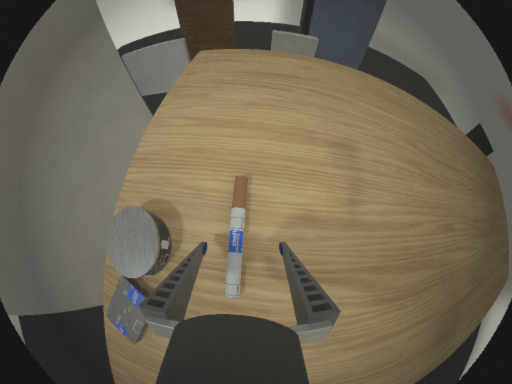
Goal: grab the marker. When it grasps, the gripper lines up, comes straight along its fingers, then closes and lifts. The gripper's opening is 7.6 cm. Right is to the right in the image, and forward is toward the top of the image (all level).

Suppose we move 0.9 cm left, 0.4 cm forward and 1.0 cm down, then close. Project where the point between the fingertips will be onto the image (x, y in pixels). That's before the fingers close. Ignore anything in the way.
(235, 242)

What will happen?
It's held firmly, and lifts cleanly.
